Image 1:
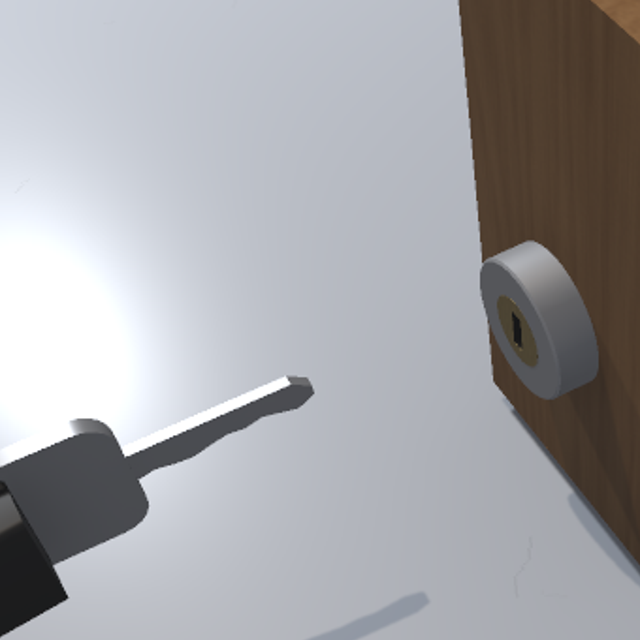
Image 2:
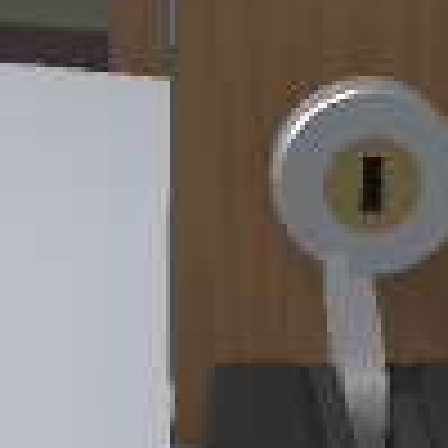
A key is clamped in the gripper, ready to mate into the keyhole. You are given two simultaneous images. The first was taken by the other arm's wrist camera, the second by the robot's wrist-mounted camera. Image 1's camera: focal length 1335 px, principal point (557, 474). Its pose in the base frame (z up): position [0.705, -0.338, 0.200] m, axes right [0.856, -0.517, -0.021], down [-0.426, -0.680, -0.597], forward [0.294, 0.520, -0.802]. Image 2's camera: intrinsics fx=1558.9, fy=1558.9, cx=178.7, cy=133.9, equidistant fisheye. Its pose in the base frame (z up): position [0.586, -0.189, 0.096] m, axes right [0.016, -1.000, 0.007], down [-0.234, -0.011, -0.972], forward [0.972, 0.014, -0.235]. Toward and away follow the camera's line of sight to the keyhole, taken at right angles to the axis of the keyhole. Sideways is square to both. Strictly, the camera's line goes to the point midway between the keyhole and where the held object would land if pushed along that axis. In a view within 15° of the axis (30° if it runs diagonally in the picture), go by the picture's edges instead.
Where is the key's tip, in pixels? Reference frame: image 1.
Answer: (310, 385)
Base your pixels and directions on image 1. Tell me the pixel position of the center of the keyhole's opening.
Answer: (517, 331)
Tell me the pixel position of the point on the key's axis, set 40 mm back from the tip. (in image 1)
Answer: (58, 496)
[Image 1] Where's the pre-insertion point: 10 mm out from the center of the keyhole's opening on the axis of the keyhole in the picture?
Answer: (462, 357)
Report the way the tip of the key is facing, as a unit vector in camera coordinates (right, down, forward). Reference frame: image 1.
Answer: [0.87, -0.42, 0.24]
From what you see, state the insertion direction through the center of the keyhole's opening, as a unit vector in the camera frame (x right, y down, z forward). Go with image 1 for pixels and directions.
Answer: [0.85, -0.44, 0.30]
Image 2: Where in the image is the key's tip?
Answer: (334, 269)
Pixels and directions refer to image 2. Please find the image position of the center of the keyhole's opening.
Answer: (372, 184)
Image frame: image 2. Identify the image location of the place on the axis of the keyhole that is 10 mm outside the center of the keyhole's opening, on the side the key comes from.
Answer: (382, 207)
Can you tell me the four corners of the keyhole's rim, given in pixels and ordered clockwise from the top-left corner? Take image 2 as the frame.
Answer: (362, 157), (384, 157), (381, 211), (360, 211)
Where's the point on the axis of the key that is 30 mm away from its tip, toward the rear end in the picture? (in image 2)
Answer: (346, 393)
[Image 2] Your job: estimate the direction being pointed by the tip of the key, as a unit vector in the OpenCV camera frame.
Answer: [0.06, -0.27, 0.96]
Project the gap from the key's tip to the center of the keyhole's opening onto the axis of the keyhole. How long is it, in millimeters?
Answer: 32 mm
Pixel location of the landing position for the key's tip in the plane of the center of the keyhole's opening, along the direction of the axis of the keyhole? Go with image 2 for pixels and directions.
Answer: (309, 186)
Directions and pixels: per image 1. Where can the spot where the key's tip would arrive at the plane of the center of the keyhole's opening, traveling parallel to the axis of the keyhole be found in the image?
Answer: (492, 302)
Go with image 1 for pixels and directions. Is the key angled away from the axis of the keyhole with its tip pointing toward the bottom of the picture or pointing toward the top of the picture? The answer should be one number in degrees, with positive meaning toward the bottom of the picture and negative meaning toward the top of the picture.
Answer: 1
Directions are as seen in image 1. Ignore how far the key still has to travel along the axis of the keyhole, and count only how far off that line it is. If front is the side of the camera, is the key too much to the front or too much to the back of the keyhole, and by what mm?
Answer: Too much to the back, 5 mm.
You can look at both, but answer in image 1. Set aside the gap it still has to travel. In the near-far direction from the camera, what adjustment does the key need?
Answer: Move it nearer the camera.
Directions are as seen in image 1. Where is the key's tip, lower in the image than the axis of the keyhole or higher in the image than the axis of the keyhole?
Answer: Higher
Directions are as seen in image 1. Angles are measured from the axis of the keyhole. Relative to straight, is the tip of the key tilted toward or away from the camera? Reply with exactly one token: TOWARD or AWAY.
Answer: TOWARD
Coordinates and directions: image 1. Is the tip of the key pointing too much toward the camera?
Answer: Yes
